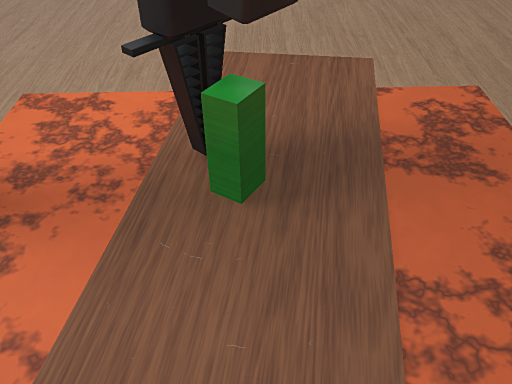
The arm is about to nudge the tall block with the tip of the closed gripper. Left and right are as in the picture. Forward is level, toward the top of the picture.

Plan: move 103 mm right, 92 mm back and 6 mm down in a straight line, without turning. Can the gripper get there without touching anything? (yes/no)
no
